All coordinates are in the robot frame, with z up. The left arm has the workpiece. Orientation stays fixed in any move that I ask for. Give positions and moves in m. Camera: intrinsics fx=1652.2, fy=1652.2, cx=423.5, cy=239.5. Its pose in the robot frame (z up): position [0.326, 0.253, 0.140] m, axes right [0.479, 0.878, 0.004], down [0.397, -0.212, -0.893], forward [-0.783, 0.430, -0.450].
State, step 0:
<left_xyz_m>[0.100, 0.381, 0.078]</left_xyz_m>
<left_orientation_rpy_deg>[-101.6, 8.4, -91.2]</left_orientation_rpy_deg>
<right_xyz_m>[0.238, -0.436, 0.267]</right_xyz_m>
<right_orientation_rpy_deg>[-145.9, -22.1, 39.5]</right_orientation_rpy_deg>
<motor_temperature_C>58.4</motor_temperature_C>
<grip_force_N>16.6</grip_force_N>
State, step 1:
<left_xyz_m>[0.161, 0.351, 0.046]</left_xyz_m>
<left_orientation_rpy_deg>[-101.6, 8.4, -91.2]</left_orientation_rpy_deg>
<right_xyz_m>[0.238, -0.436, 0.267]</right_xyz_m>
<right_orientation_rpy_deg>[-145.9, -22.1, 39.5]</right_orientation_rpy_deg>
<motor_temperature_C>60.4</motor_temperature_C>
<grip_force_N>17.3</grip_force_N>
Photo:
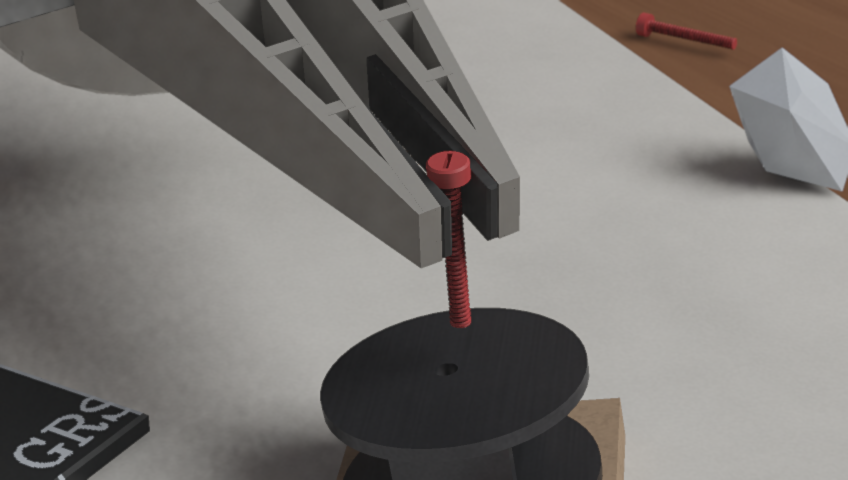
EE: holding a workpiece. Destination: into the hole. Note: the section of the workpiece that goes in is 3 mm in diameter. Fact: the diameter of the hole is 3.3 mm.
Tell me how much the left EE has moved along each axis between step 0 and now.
[0.061, -0.030, -0.032]
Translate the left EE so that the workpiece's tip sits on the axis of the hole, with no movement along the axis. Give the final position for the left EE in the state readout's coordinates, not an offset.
[0.161, 0.348, 0.046]
